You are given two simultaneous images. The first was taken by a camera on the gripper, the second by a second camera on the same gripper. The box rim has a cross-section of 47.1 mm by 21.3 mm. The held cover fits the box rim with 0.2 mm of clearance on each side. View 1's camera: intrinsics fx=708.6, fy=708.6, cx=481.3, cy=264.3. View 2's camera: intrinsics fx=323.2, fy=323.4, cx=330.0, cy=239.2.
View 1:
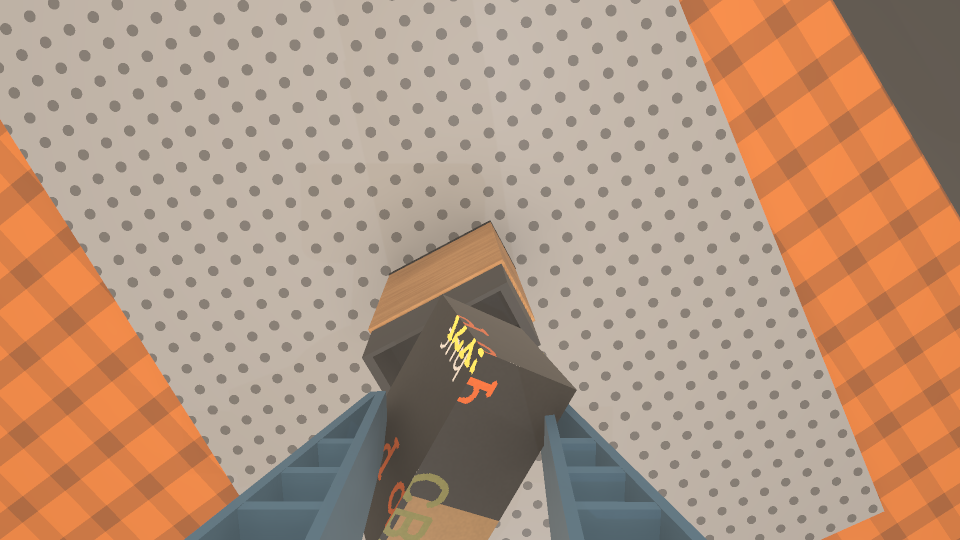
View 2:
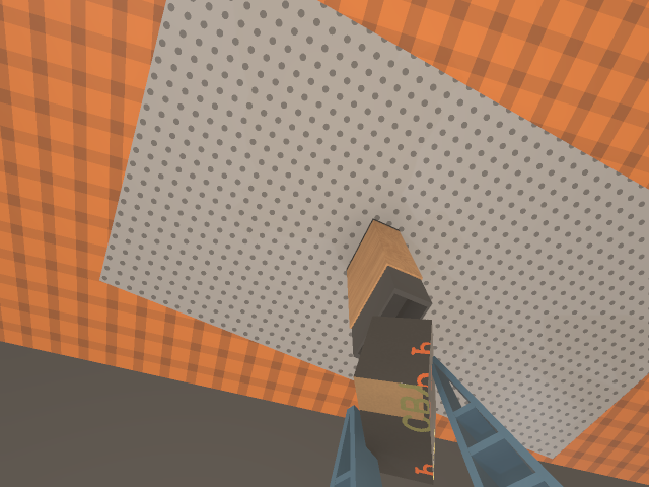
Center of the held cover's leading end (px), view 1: (435, 396)
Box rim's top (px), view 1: (451, 351)
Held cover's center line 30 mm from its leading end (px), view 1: (470, 464)
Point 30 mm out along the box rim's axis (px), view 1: (451, 391)
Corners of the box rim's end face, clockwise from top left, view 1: (361, 357), (507, 282), (540, 345), (398, 418)
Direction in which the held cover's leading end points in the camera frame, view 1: [-0.31, -0.32, 0.90]
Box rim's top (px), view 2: (391, 331)
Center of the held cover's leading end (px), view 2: (405, 363)
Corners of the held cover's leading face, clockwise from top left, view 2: (372, 315), (432, 319), (436, 407), (384, 399)
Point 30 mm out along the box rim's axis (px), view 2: (401, 375)
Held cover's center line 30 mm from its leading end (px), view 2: (396, 426)
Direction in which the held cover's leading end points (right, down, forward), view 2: [0.31, -0.42, 0.85]
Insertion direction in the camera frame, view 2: [0.02, -0.37, 0.93]
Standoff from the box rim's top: 27.4 mm
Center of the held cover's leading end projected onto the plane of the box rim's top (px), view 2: (395, 324)
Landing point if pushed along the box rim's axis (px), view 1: (437, 358)

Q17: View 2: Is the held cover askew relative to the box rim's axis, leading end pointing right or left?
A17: Right

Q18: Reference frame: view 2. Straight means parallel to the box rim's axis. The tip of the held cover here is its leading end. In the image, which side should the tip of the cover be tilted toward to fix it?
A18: Left

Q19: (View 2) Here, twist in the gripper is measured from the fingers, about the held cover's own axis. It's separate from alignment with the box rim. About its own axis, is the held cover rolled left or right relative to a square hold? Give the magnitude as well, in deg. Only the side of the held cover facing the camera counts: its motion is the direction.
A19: Right, 31°

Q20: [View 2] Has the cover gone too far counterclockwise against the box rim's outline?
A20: Yes

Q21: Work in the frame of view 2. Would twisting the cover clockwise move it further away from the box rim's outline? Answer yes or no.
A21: No

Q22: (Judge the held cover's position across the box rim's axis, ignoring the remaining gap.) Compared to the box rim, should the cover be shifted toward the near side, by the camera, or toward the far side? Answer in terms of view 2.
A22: Toward the far side, 3.6 mm.

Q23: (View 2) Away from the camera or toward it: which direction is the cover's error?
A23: Toward the camera.

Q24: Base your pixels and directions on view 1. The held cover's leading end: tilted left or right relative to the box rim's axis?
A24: Left

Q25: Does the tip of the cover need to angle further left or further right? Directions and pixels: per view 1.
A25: Further right
